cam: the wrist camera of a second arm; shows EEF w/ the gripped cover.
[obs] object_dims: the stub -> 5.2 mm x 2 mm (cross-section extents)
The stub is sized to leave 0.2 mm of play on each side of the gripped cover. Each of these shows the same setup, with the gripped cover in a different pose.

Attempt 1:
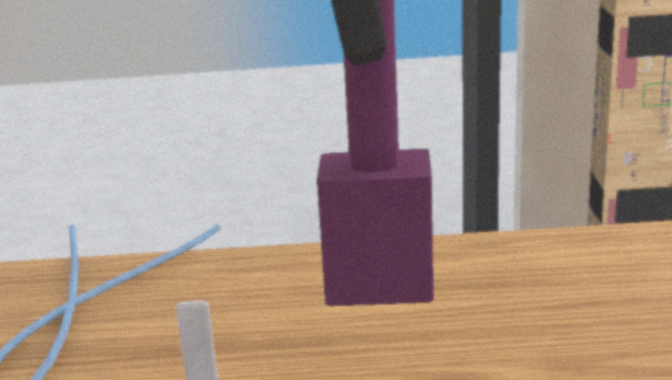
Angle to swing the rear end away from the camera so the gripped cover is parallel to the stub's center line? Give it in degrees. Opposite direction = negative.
0.0
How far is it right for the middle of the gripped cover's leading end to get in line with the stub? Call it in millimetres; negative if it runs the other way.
-29.4
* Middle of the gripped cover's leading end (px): [379, 287]

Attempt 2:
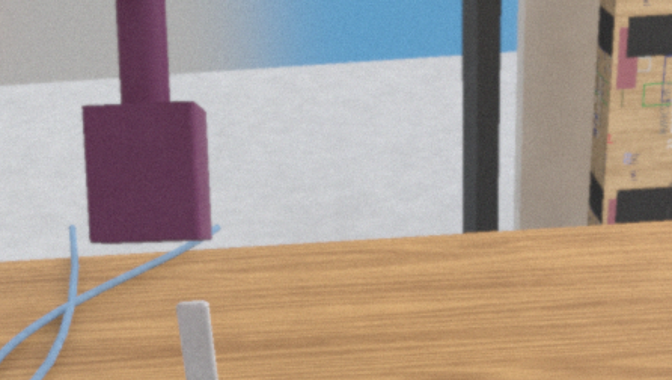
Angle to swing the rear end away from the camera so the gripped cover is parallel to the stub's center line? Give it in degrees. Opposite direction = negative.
-22.3
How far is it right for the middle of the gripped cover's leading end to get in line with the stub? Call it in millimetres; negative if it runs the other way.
+4.6
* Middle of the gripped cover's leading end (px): [152, 241]

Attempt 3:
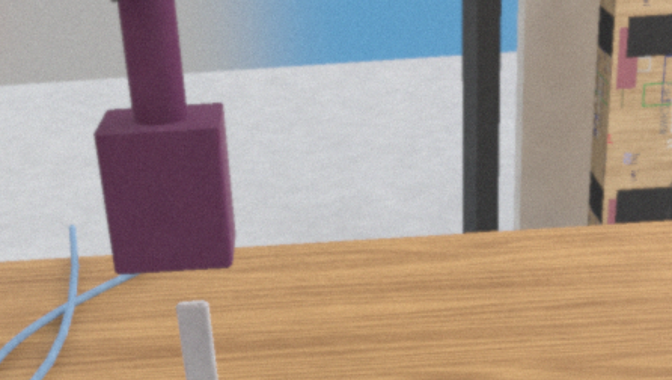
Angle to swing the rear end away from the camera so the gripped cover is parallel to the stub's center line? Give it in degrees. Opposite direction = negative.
-0.6
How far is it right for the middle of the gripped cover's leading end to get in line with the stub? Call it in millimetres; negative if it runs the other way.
+1.2
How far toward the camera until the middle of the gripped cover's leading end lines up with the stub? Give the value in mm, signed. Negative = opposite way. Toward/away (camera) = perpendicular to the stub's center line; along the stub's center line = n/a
-9.4
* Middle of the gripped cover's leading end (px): [177, 254]

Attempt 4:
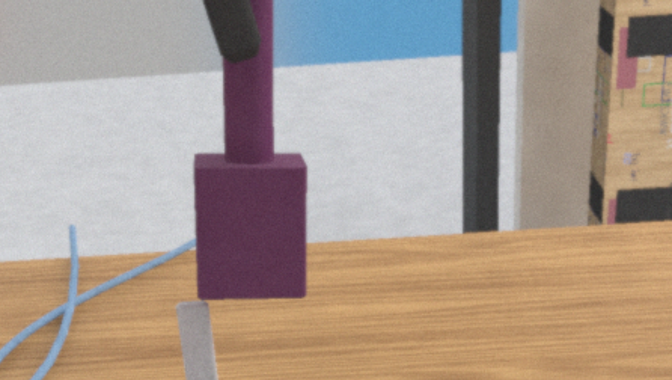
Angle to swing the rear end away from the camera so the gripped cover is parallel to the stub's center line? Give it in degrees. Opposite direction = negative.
-7.7
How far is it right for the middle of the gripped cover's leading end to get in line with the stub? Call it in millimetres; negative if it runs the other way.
-9.4
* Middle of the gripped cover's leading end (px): [250, 287]

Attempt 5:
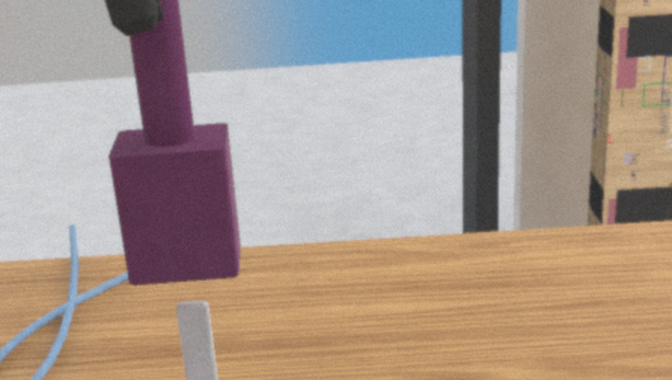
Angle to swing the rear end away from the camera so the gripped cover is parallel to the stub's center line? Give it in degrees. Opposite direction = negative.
0.0
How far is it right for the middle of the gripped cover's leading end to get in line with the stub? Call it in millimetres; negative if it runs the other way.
0.0
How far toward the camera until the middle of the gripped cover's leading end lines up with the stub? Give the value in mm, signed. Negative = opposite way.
0.0
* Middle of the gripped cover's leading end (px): [186, 264]

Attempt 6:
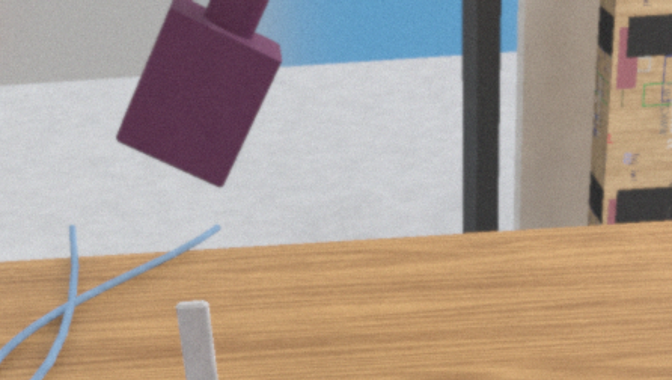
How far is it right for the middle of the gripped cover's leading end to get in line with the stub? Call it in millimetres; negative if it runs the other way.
0.0
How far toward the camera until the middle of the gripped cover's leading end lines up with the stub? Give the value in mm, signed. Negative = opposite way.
0.0
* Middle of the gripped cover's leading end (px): [171, 152]

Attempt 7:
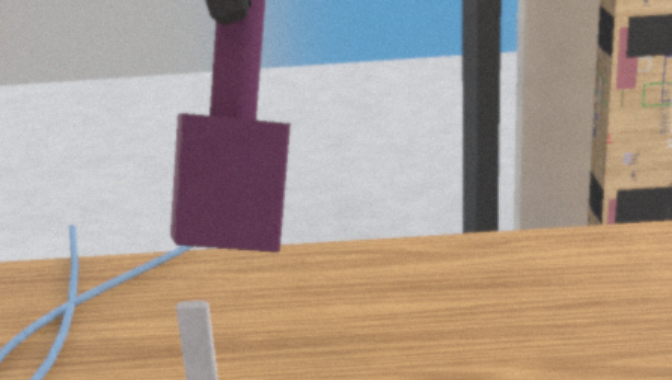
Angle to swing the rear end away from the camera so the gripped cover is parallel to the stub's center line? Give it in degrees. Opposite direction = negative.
-16.0
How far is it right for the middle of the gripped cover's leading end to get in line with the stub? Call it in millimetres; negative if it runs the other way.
-6.1
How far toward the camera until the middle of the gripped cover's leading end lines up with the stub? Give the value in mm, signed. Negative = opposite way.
+6.9
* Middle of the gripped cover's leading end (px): [223, 244]

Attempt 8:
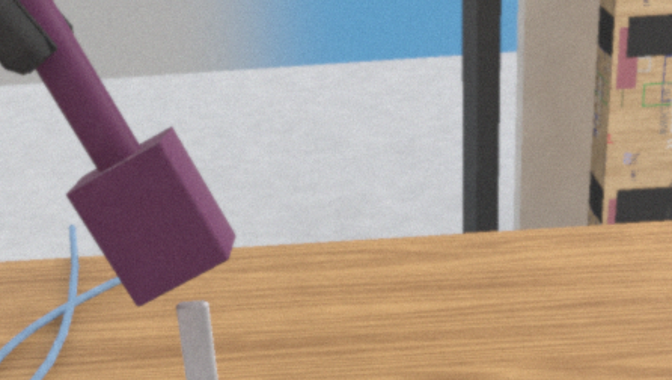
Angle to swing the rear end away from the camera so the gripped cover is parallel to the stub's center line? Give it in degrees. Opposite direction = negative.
-10.3
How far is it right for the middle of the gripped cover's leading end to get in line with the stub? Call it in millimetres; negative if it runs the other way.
-0.1
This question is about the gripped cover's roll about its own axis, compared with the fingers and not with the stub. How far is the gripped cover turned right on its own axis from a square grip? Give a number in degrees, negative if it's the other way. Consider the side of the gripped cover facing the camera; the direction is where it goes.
0.0
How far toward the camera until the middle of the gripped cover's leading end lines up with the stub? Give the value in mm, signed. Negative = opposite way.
+1.1
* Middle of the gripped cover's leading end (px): [188, 271]
